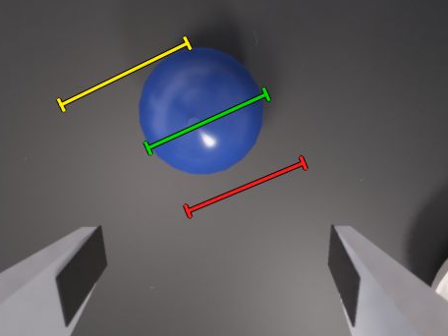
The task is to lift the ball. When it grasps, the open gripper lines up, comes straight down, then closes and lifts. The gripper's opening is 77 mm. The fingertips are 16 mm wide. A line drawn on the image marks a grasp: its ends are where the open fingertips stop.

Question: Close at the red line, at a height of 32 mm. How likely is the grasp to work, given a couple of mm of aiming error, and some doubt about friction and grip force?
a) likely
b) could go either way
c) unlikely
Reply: c
